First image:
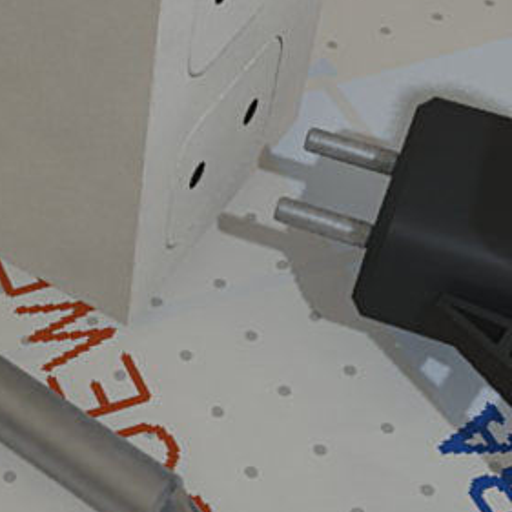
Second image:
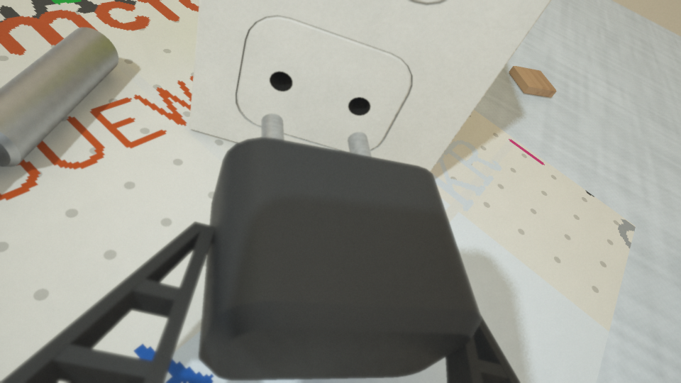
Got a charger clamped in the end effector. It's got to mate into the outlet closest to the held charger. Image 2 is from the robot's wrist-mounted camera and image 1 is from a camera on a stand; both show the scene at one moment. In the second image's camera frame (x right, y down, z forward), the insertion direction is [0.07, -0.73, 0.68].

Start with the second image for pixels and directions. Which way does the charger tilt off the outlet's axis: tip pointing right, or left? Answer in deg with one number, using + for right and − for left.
-11
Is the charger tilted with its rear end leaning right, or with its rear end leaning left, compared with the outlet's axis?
Right
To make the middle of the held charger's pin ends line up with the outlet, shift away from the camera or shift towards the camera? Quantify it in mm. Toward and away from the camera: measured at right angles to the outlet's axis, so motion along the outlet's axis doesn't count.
Away, 0.3 mm
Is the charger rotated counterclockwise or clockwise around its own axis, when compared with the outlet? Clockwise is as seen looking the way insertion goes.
Clockwise
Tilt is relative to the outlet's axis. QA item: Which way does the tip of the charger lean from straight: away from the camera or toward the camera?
The tip leans 3° toward the camera.
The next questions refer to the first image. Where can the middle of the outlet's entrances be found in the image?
(224, 143)
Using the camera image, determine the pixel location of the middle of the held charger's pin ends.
(292, 172)
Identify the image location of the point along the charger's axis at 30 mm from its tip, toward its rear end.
(467, 225)
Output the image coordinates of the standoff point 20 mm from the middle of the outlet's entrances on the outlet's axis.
(327, 190)
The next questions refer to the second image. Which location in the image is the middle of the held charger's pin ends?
(316, 129)
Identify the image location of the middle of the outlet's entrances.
(320, 94)
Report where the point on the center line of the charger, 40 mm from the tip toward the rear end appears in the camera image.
(338, 310)
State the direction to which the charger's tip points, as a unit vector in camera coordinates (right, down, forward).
[-0.12, -0.78, 0.61]
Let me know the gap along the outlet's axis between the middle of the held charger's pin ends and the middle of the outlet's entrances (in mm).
13.1 mm
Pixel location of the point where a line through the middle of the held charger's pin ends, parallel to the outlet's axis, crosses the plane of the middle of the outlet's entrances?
(322, 93)
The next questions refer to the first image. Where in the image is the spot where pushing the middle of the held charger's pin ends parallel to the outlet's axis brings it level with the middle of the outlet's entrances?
(225, 141)
